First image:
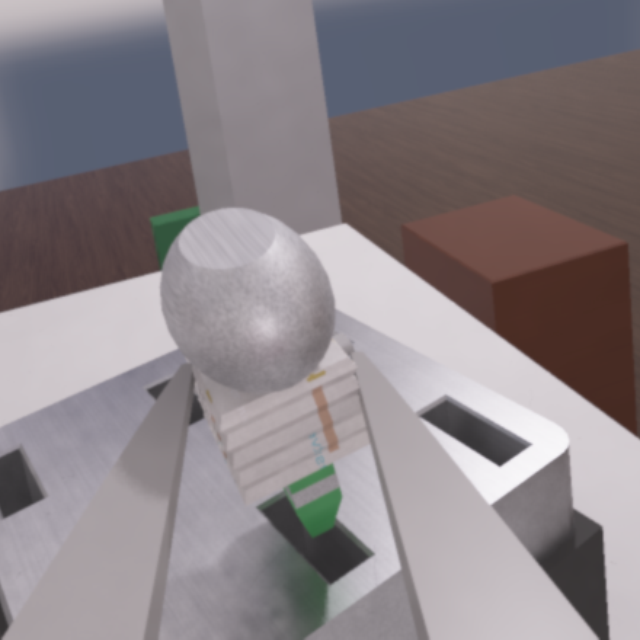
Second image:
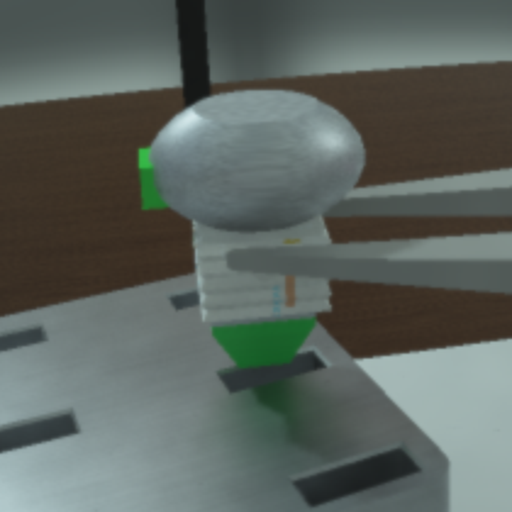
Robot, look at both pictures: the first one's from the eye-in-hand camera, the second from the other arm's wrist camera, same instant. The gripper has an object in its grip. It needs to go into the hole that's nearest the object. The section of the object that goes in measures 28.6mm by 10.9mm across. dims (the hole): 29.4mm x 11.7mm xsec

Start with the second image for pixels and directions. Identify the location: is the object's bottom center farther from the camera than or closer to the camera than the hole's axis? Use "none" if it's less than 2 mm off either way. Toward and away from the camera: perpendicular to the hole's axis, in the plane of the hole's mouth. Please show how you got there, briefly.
The second image: bottom at (263, 359), hole at (273, 368)
The first image: bottom at (310, 511), hole at (312, 529)
Let g be the gap along the axis, d the offset away from the second image's camera, and s the offset to the right in the second image
s ≈ -2.7 mm
In the second image it looks 2.8 mm out along the axis: 0.86 g + 0.51 d = 2.8
In the first image it looks 0.4 mm across the axis (right is positive): 0.98 d + 0.21 s = 0.4
Solving: g = 2.7 mm, d = 1.0 mm
So: none
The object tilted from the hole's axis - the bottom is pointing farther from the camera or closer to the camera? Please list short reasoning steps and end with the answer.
If it were straight, the object would be seen about 60° from end-on
It's seen about 52° from end-on
Its upper end leans 60 - 52 = 8° closer to the camera, so its bottom points farther from the camera
So: farther
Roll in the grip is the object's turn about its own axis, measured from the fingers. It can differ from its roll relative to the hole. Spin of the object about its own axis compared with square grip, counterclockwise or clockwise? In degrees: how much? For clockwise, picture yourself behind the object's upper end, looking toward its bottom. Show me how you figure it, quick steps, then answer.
Across its bottom, its midline runs from (238, 362) to (288, 357)
Square in the fingers, that would run from (239, 357) to (288, 362)
So it's rolled about 19° counterclockwise
So: counterclockwise, 19°
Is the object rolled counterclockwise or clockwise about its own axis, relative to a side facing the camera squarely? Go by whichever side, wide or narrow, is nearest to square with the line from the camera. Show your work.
Across its bottom, its midline runs from (238, 362) to (288, 357)
Square to the camera, that would run from (238, 360) to (288, 358)
So it's rolled about 6° counterclockwise
So: counterclockwise
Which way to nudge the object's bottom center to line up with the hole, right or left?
right
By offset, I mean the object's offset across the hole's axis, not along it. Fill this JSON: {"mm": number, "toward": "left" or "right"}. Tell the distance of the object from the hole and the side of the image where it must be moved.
{"mm": 2.7, "toward": "right"}
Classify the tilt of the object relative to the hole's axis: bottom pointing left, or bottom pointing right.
left
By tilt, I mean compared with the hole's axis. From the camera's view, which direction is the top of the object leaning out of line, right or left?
Right
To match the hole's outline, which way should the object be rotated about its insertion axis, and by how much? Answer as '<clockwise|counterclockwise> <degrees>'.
counterclockwise 14
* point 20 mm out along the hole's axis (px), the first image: (300, 458)
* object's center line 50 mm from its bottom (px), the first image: (259, 343)
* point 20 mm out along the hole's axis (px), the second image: (267, 307)
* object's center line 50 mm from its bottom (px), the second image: (257, 206)
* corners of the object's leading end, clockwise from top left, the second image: (237, 356), (286, 351), (289, 363), (239, 368)
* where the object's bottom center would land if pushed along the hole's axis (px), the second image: (264, 367)
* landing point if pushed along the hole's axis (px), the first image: (312, 520)
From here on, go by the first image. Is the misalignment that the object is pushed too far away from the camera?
Yes
